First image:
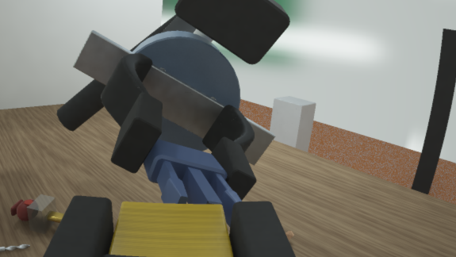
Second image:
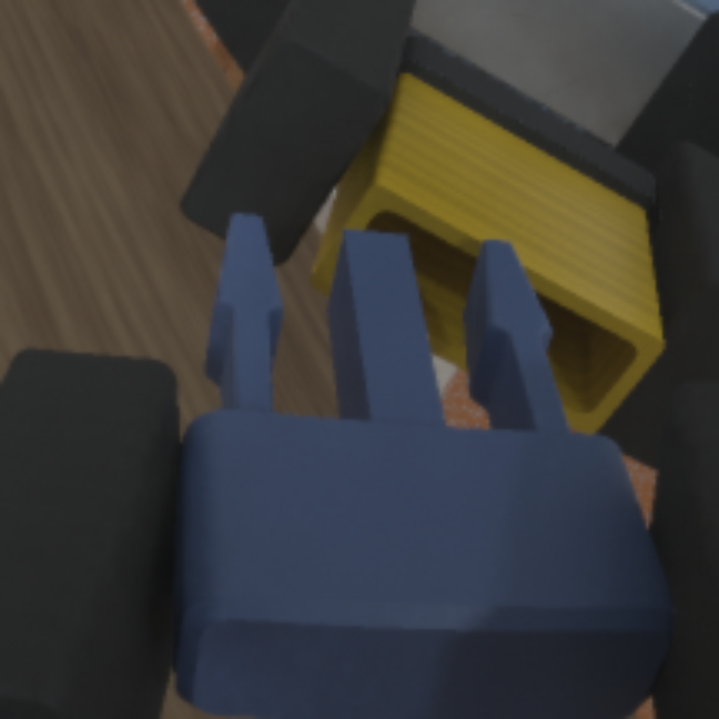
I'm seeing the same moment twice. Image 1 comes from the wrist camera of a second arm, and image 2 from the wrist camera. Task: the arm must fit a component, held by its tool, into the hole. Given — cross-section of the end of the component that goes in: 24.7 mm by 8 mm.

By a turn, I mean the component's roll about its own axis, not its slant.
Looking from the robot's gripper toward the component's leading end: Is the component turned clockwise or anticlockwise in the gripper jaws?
clockwise
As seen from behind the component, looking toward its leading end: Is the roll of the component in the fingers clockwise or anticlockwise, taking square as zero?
clockwise
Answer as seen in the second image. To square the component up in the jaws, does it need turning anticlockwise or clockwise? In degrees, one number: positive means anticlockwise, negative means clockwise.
10
